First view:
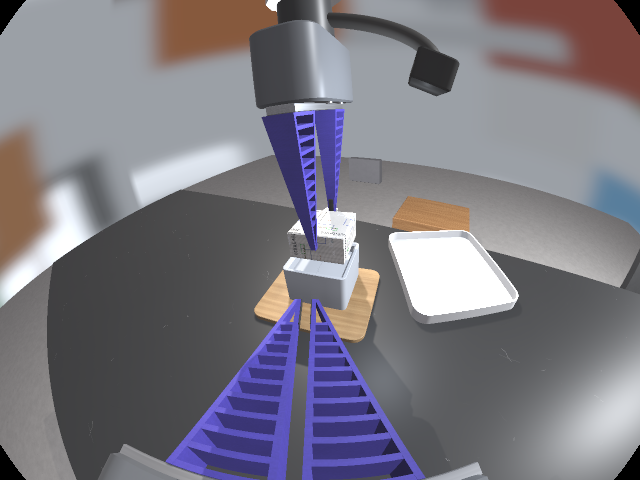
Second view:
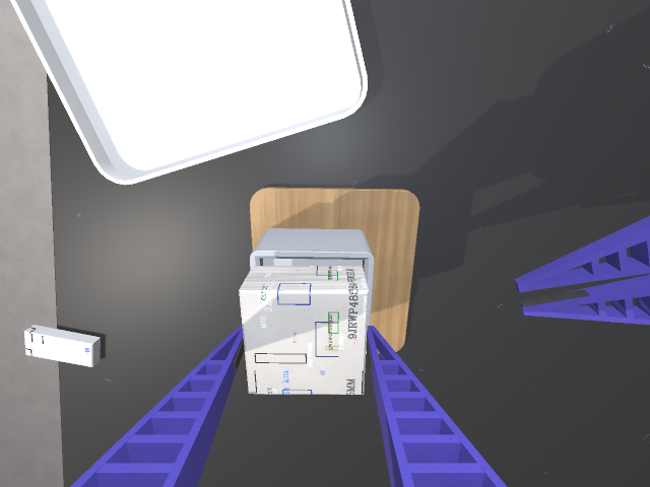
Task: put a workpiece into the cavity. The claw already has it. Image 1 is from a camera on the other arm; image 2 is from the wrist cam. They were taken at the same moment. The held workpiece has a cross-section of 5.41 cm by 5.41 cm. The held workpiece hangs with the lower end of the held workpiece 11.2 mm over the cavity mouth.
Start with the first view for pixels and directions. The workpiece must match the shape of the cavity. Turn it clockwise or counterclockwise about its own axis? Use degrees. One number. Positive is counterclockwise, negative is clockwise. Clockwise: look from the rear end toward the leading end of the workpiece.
-1
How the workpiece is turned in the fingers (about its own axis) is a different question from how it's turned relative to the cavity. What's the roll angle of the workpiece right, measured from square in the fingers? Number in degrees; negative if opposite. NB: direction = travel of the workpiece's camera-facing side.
0
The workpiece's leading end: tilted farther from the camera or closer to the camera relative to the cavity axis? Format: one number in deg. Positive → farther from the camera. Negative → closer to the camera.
0
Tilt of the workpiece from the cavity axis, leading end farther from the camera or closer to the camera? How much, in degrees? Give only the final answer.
0°
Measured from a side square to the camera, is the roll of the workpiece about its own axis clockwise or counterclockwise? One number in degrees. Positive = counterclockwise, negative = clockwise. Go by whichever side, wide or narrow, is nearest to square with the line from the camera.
-20
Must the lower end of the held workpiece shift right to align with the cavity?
no
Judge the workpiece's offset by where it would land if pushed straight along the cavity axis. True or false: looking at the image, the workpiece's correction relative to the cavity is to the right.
False
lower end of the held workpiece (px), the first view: (325, 246)
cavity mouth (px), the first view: (322, 255)
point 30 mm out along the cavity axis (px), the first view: (320, 230)
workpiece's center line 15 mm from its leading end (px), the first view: (324, 233)
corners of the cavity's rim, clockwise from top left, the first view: (308, 239), (354, 244), (341, 276), (287, 267)
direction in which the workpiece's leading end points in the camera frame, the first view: [0.07, 0.86, 0.51]
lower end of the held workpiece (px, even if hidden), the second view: (308, 312)
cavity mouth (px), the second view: (311, 307)
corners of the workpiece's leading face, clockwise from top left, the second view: (255, 266), (360, 267), (356, 354), (261, 354)
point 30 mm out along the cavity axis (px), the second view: (309, 339)
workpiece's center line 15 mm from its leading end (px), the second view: (306, 329)
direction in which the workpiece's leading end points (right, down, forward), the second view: [0.01, -0.32, 0.95]
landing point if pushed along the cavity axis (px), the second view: (309, 302)
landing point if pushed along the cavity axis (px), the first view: (325, 255)
